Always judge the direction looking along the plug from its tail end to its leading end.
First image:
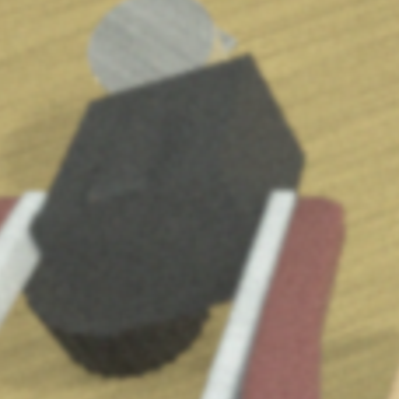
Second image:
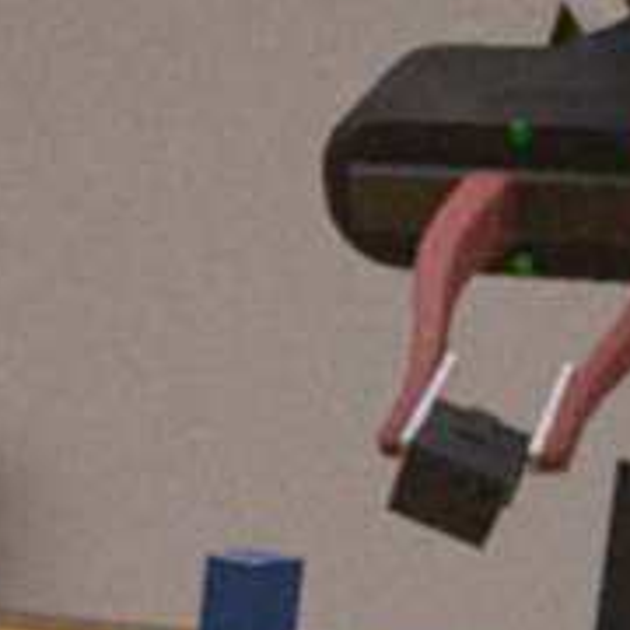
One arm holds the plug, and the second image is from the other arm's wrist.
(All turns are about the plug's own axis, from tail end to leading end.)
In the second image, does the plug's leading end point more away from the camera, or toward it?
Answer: Toward
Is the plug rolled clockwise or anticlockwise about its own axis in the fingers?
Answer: Anticlockwise
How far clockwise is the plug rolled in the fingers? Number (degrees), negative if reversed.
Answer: -19
